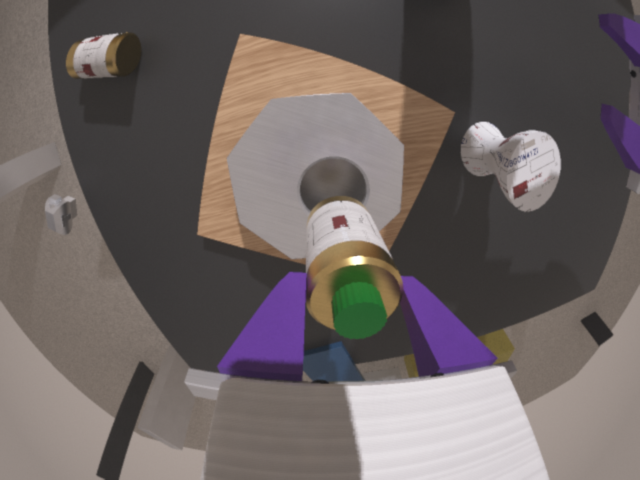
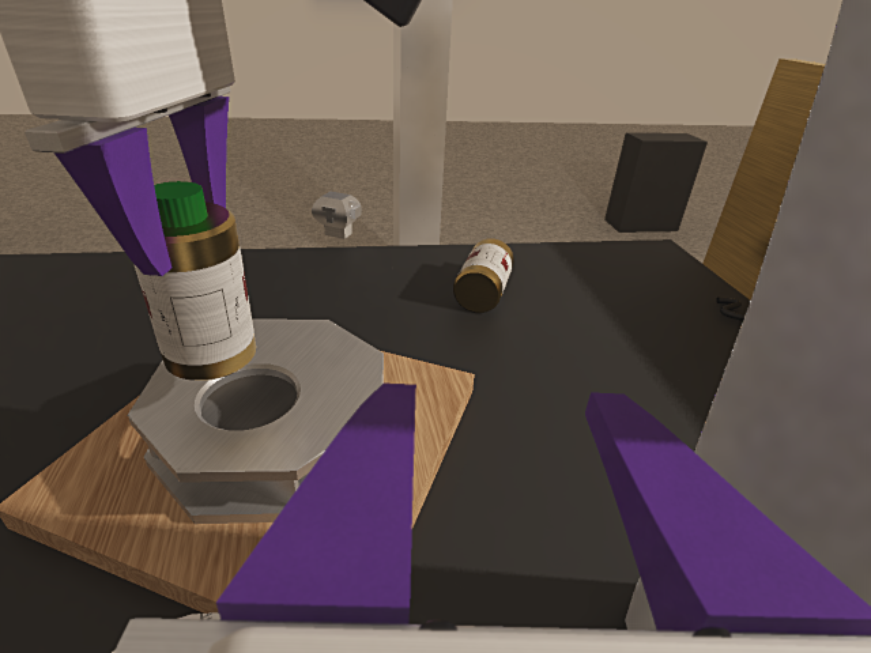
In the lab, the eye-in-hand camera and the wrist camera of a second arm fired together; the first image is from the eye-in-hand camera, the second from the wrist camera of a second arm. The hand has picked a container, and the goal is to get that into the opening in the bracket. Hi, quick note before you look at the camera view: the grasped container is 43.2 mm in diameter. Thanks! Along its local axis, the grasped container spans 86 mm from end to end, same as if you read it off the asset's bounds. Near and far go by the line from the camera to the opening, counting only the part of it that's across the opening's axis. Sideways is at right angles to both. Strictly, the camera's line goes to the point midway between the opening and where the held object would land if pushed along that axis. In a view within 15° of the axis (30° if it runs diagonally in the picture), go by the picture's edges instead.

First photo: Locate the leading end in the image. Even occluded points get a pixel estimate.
[338, 225]
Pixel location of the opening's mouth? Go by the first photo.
[333, 192]
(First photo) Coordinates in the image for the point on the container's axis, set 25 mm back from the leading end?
[343, 244]
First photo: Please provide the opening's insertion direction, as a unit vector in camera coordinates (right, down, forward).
[-0.02, -0.51, 0.86]
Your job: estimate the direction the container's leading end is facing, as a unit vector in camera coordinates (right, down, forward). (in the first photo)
[-0.03, -0.50, 0.87]
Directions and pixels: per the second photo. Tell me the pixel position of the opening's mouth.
[248, 394]
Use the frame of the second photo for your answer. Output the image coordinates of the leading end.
[212, 355]
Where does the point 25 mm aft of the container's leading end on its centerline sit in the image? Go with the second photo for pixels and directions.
[202, 314]
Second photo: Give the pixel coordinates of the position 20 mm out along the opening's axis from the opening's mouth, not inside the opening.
[242, 365]
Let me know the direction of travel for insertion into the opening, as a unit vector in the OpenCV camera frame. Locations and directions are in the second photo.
[-0.05, 0.83, 0.55]
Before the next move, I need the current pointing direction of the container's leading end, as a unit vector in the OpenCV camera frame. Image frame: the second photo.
[-0.06, 0.83, 0.56]
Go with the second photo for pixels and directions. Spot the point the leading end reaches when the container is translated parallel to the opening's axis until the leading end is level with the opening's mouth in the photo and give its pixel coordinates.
[221, 395]
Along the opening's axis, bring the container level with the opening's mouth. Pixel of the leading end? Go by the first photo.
[335, 209]
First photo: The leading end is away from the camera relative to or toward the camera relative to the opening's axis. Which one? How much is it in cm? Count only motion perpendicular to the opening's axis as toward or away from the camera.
away, 1.39 cm
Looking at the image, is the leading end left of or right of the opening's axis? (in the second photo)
left
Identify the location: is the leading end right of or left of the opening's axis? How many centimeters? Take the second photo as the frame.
left, 1.32 cm
